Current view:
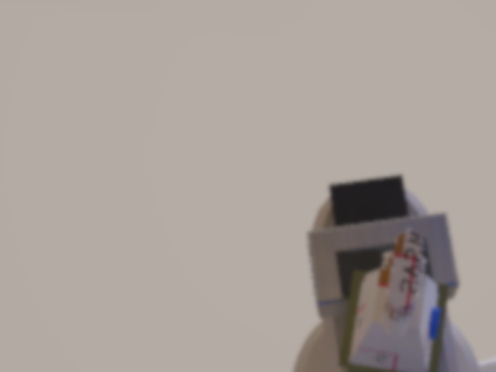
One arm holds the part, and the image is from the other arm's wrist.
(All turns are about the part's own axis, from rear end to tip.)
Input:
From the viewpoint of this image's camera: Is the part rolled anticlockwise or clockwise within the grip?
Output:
Clockwise

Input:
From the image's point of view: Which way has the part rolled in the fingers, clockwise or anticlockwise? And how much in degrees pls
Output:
Clockwise, 17 degrees

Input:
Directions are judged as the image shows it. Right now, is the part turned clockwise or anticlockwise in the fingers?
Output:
Clockwise

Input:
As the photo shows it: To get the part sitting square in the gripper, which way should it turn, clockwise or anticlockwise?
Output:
Anticlockwise

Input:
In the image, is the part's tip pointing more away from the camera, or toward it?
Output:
Toward
